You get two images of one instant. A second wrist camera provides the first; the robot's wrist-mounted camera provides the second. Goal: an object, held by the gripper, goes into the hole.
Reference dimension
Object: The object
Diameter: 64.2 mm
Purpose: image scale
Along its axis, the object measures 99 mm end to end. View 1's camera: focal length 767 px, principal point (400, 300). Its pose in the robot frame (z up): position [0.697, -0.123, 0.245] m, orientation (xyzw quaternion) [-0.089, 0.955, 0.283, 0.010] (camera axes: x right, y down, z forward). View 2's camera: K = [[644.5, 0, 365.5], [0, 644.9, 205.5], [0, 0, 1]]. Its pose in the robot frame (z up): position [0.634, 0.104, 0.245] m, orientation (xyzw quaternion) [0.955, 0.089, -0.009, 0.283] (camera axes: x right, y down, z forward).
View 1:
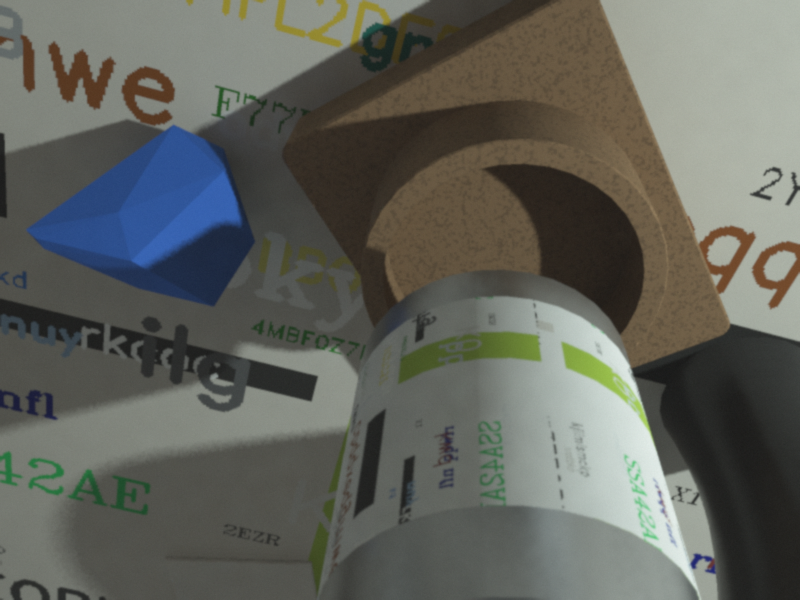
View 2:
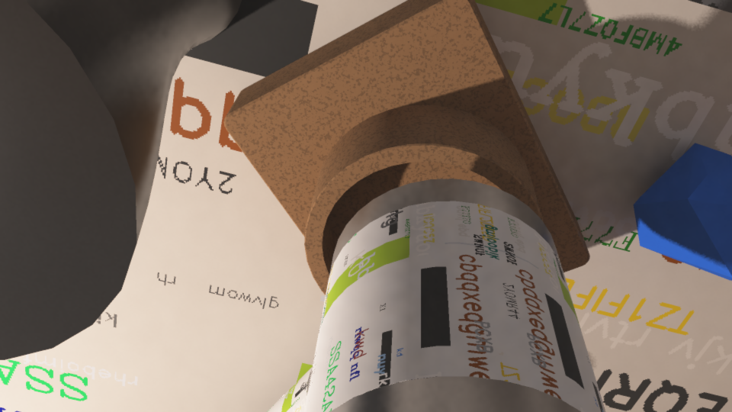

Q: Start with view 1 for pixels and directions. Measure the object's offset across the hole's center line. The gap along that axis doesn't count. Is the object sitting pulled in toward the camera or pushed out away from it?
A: Pushed out away from the camera, 11 mm.
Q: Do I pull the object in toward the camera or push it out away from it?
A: Pull it in toward the camera, 11 mm.
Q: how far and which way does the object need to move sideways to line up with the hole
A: 7 mm right
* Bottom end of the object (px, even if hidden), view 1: (492, 379)
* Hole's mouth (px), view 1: (511, 284)
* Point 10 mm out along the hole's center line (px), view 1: (513, 305)
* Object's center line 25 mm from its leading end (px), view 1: (495, 451)
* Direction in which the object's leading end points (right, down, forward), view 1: [0.07, -0.54, 0.84]
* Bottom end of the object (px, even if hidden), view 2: (443, 271)
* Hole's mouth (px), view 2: (423, 251)
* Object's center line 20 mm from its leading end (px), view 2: (445, 318)
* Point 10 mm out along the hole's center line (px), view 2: (423, 269)
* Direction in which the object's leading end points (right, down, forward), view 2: [0.07, -0.54, 0.84]
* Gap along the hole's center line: 25 mm
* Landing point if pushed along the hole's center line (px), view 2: (440, 222)
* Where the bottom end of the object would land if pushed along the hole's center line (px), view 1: (489, 321)
